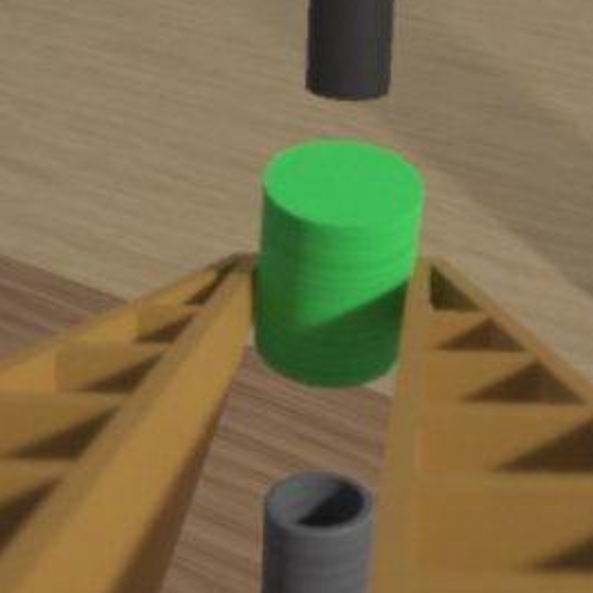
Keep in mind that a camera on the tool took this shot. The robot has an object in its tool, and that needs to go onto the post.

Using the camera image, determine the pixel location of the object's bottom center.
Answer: (328, 340)
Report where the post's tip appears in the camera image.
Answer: (319, 500)
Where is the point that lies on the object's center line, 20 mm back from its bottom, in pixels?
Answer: (343, 193)
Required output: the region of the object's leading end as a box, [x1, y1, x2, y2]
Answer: [253, 295, 402, 390]
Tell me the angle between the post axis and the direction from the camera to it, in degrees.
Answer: 57 degrees
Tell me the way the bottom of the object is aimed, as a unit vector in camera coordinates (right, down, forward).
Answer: [-0.11, 0.88, 0.45]
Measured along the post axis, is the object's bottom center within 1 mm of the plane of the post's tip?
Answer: No
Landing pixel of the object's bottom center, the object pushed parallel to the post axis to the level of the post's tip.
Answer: (322, 475)
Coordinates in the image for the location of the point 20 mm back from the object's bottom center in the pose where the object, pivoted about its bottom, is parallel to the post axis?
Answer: (335, 177)
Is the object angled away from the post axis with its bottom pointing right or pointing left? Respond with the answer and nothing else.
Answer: Left
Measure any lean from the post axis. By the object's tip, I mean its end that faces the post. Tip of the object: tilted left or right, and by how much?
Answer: Left by 2°
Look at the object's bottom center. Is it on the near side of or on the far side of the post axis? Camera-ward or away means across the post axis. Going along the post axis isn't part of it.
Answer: Far side
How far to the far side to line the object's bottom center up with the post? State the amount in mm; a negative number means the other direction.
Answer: -5.1
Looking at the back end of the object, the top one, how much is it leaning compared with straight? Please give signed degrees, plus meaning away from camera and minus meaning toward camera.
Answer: -11°
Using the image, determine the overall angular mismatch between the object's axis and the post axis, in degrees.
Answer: 11 degrees
